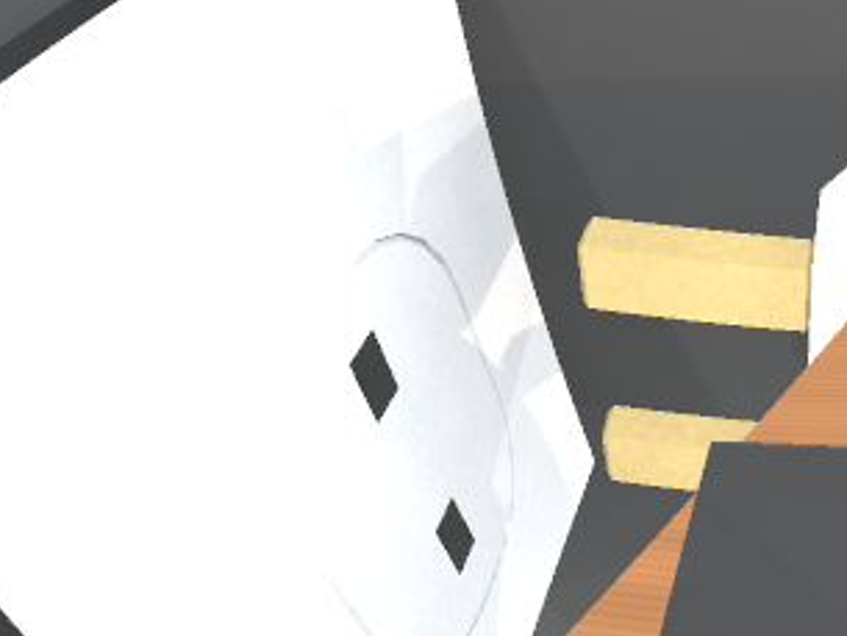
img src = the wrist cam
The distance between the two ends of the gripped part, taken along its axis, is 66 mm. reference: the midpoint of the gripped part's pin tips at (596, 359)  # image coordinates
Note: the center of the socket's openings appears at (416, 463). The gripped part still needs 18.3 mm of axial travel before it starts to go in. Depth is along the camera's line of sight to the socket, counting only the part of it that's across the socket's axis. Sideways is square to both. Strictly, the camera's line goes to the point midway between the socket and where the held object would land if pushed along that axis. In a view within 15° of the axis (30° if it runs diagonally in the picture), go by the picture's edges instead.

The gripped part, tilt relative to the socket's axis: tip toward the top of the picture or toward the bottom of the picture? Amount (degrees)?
up, 3°

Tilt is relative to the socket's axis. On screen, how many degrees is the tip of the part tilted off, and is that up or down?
3°, up

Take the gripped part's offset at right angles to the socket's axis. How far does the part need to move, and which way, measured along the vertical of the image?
11.4 mm toward the bottom

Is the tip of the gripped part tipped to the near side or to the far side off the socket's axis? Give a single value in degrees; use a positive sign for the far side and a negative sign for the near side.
-9
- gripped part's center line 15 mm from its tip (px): (767, 379)
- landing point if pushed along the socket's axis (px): (418, 341)
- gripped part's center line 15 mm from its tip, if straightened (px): (763, 369)
